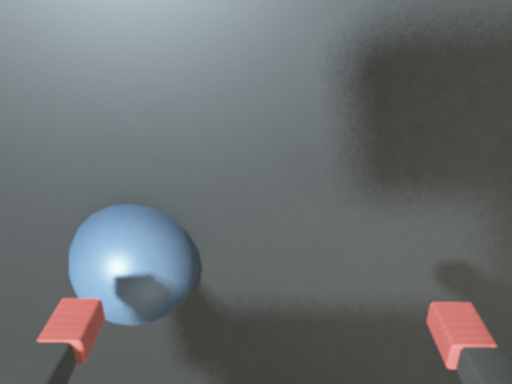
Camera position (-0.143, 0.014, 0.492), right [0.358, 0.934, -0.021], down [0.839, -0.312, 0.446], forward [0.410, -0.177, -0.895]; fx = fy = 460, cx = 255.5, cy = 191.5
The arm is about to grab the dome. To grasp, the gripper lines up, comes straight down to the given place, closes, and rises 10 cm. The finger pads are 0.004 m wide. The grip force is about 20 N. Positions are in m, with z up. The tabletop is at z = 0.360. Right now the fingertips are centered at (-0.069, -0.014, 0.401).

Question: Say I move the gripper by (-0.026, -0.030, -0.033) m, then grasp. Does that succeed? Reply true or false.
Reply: false

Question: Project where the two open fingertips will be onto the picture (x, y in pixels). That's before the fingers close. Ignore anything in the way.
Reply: (11, 200) and (277, 201)

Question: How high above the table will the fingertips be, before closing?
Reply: 0.008 m

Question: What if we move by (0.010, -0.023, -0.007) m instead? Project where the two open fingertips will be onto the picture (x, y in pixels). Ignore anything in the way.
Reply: (60, 339) and (346, 342)

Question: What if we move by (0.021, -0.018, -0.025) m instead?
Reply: (110, 319) and (360, 322)
